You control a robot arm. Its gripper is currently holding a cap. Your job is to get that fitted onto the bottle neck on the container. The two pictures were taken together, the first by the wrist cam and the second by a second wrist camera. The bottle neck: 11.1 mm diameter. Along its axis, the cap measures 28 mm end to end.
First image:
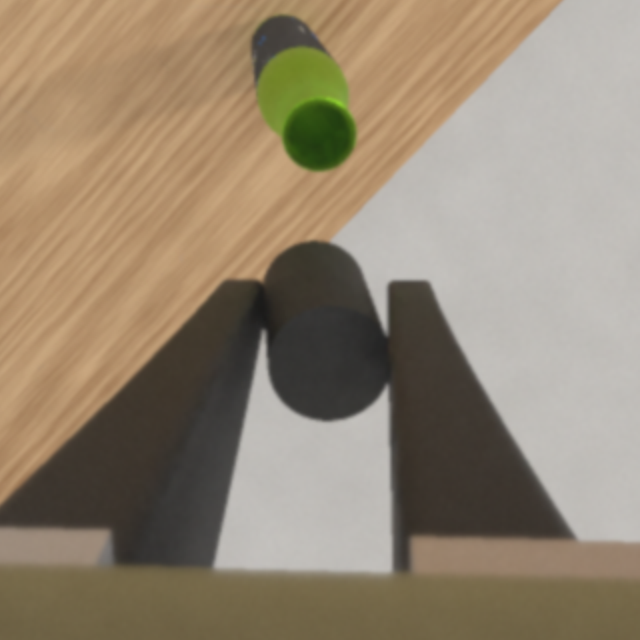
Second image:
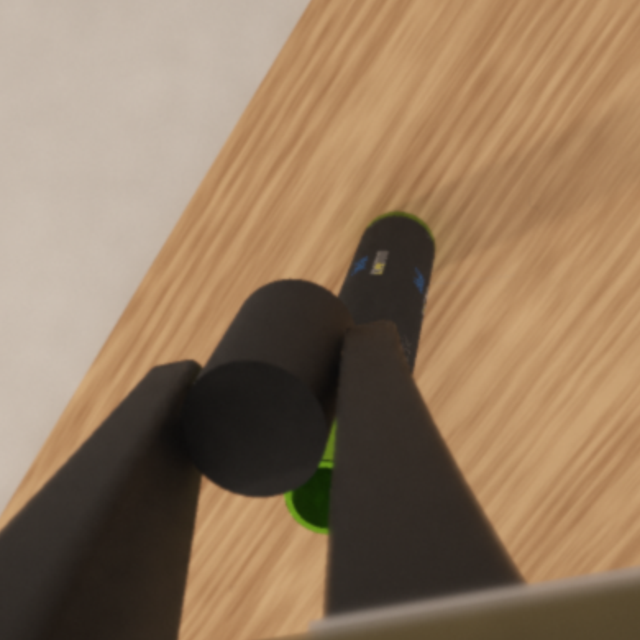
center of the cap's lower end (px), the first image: (313, 289)
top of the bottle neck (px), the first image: (319, 135)
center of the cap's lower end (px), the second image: (295, 337)
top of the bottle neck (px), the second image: (325, 498)
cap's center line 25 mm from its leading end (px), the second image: (258, 418)
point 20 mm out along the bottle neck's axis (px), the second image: (302, 577)
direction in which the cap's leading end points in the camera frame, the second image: [0.19, -0.31, 0.93]
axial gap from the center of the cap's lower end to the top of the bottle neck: 1.6 mm
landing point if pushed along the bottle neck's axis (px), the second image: (297, 333)
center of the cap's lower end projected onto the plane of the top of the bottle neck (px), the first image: (312, 286)
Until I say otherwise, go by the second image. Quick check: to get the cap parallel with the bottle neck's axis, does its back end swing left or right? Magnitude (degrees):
0°
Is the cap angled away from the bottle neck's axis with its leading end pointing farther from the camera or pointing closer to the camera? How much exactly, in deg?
0°
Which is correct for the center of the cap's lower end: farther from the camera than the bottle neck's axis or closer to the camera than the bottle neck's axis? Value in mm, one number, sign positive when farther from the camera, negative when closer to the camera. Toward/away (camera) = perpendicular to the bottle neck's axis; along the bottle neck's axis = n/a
-20.8
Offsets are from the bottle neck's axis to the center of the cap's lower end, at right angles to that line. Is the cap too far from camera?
No
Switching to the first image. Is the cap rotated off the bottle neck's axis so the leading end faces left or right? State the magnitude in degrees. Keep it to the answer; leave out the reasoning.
0°
